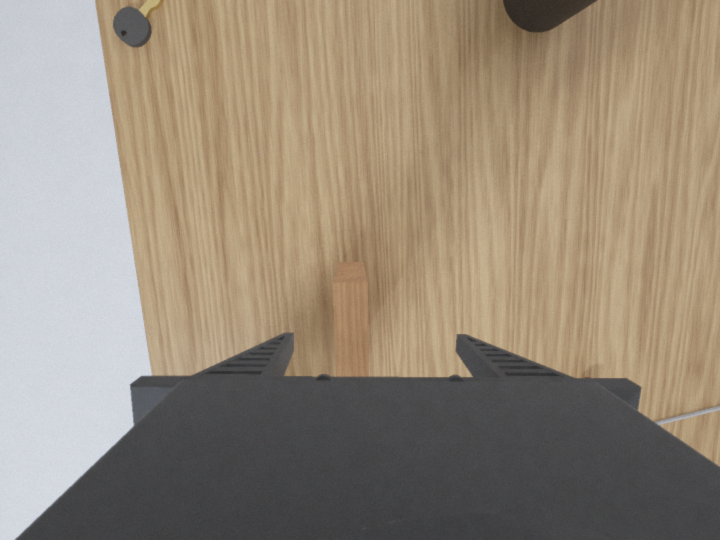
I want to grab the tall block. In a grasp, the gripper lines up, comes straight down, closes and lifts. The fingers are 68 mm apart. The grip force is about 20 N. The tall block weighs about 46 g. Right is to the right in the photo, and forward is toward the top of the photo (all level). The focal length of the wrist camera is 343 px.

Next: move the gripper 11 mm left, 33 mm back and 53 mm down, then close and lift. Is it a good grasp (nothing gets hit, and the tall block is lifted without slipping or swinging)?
Yes.

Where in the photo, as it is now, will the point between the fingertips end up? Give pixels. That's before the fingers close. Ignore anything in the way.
[350, 363]

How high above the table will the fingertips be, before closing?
61 mm

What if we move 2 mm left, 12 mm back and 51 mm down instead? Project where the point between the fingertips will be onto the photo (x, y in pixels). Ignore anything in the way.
[365, 330]

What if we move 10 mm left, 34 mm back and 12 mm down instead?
[352, 403]

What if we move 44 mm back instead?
[374, 438]

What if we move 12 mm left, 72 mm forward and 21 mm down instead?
[346, 171]

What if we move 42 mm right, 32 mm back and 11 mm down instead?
[463, 399]

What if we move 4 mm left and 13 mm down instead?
[363, 331]

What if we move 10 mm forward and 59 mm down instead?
[369, 288]

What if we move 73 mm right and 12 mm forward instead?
[550, 314]
